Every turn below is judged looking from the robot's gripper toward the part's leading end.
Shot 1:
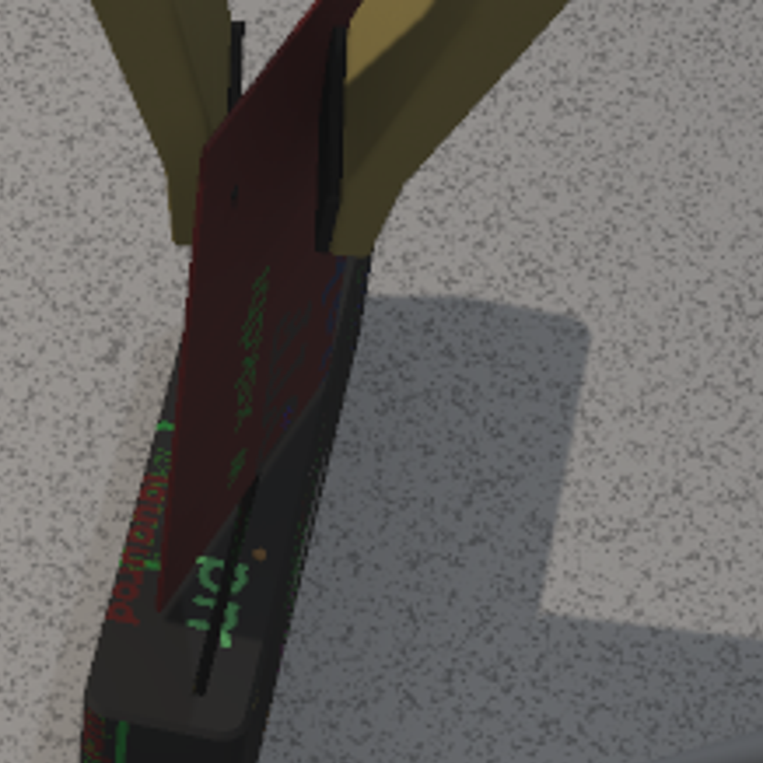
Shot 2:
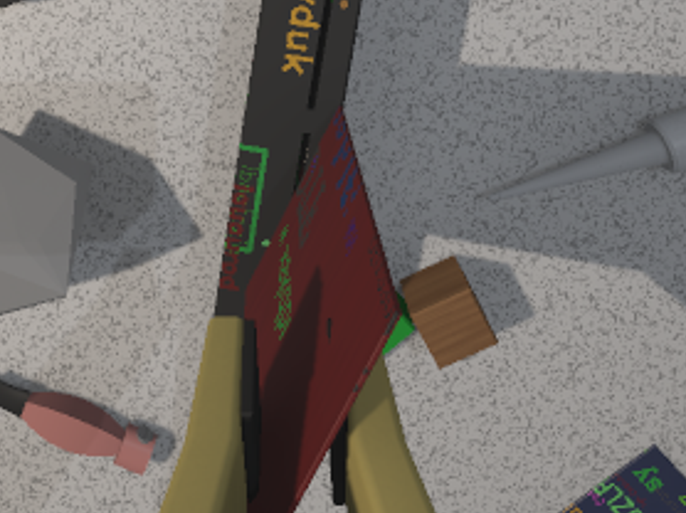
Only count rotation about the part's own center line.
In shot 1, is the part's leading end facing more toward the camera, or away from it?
Away
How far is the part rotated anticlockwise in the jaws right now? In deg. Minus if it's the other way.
-27
